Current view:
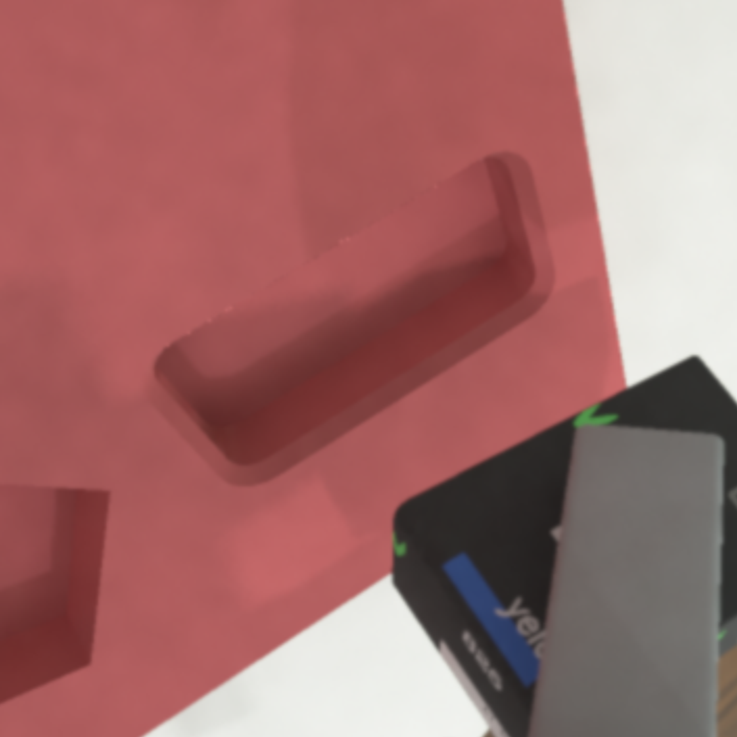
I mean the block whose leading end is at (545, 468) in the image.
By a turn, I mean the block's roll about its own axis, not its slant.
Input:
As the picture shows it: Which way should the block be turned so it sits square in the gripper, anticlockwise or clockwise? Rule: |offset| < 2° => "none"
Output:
none
